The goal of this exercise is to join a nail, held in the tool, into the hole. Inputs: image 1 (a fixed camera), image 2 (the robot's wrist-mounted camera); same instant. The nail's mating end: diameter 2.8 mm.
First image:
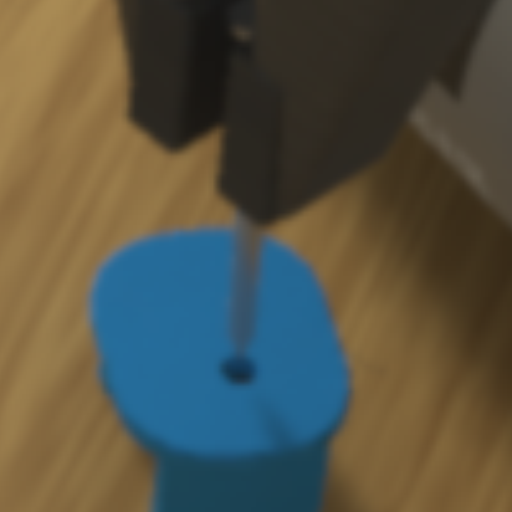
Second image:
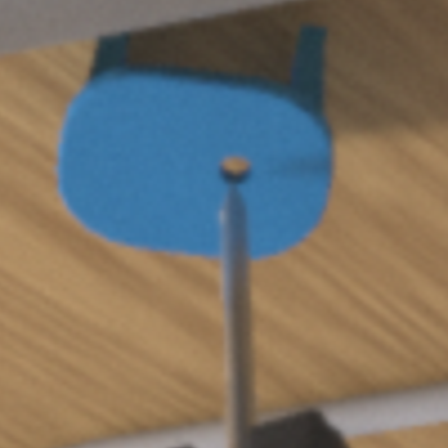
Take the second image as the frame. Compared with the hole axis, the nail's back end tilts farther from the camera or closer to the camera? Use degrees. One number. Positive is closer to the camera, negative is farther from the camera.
-5
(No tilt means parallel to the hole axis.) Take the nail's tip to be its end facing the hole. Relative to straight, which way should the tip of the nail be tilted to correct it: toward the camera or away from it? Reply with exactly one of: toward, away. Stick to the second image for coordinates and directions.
away
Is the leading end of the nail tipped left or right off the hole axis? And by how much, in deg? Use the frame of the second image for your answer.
6° left
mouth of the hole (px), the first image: (239, 370)
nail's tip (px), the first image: (240, 355)
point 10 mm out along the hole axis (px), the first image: (248, 302)
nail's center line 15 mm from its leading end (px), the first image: (246, 266)
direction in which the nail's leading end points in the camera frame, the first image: [0.03, 0.65, 0.76]
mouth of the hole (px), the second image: (235, 170)
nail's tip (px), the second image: (232, 183)
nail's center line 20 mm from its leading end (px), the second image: (238, 334)
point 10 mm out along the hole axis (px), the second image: (229, 234)
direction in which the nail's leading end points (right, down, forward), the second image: [-0.09, -0.52, 0.85]
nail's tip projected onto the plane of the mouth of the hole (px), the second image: (234, 171)
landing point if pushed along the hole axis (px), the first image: (238, 369)
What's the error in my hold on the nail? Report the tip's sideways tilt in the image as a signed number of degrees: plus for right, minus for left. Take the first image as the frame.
2°
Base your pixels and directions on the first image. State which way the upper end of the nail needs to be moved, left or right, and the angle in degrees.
Right, 2 degrees
